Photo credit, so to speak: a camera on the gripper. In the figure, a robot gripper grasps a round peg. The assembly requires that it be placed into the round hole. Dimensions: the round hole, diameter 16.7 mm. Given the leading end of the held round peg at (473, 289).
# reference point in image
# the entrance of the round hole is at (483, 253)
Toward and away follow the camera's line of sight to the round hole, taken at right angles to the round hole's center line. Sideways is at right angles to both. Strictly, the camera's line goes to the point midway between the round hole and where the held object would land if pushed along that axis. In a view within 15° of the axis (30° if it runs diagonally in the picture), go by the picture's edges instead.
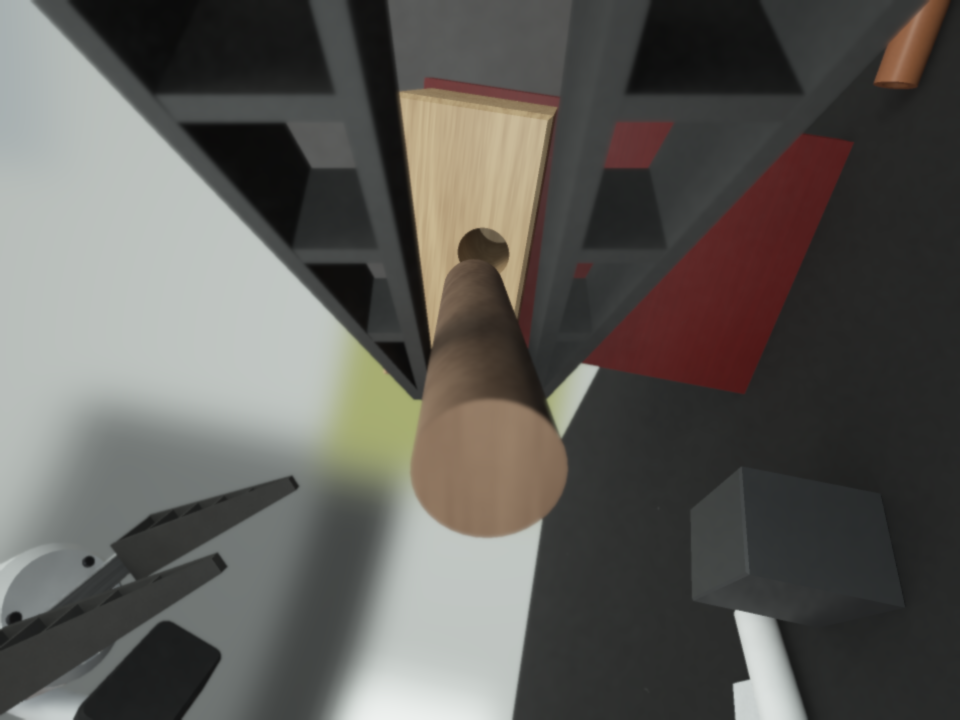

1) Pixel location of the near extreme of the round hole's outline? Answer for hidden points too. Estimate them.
(494, 230)
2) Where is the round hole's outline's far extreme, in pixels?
(472, 275)
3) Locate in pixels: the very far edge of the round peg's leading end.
(461, 316)
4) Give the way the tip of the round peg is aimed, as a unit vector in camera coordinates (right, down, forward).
[-0.03, -0.32, 0.95]
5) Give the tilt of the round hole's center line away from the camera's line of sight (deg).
19°
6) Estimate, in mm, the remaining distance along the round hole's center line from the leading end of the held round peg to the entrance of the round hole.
32 mm
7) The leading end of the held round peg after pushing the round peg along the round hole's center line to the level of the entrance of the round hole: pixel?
(490, 254)
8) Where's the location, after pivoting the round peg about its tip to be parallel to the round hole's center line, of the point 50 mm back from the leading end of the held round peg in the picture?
(429, 384)
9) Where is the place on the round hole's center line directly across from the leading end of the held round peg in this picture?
(465, 288)
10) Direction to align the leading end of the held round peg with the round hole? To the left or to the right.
left
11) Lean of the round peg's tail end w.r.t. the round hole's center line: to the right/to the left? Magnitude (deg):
right, 5°
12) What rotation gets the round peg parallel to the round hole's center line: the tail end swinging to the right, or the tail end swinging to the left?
left
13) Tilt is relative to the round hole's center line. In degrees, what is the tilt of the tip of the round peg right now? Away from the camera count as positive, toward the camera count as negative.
+13°
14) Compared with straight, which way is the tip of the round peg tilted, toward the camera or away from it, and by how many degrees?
Away from the camera, 13°
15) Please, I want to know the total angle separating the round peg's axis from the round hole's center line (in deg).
14°
